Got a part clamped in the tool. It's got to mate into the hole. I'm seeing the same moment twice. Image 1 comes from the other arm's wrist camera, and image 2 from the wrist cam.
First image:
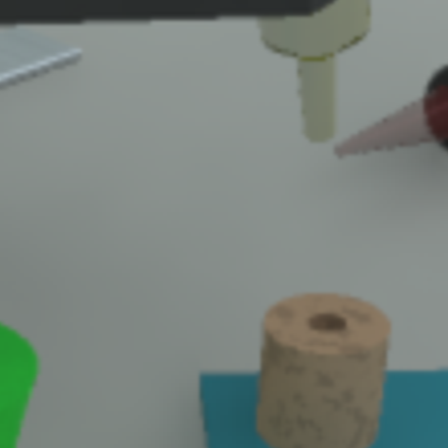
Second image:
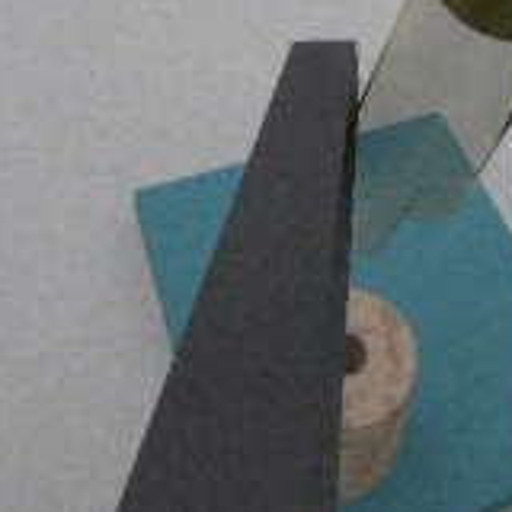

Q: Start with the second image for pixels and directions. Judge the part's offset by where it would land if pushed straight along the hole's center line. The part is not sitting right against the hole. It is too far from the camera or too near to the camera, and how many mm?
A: Too near to the camera, by 3.5 mm.

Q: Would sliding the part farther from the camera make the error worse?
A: No

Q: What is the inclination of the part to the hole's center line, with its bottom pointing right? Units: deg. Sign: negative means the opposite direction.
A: -11

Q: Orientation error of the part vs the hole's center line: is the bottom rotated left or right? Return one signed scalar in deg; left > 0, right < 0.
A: 11

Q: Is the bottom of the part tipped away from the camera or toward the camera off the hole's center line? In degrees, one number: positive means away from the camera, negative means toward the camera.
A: 4

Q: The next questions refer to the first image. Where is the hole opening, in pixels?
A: [327, 323]

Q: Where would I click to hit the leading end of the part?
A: [320, 133]

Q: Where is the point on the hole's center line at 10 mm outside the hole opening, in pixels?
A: [333, 257]

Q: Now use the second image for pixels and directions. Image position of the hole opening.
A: [345, 354]

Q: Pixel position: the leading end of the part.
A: [367, 240]

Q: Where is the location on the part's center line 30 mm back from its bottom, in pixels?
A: [459, 62]

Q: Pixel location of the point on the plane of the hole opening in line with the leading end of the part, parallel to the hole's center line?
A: [343, 381]

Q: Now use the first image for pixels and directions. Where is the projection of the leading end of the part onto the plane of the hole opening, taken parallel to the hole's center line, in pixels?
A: [303, 318]

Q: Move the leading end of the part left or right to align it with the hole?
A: right

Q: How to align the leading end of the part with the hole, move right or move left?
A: right
